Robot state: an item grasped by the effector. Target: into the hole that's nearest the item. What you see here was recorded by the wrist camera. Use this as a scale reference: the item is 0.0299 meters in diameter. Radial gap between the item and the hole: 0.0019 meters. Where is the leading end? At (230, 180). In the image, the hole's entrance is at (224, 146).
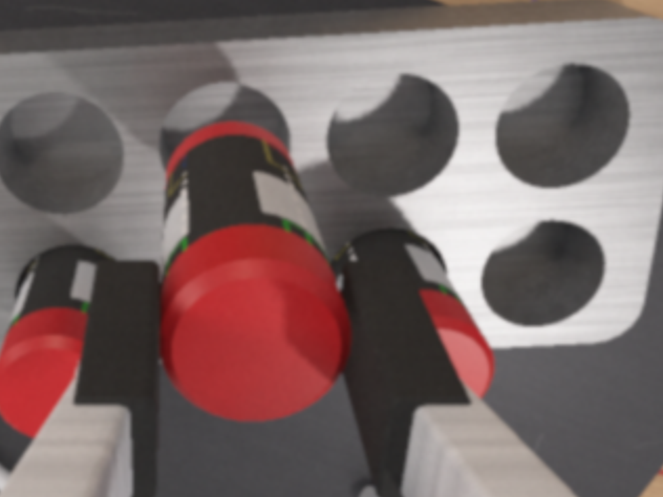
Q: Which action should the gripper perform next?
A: It's lined up and straight, so guide it straight in.
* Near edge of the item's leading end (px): (222, 128)
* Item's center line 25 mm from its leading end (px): (237, 229)
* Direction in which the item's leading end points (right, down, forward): [0.00, -0.37, 0.93]
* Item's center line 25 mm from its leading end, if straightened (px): (238, 229)
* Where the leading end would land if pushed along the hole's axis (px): (225, 146)
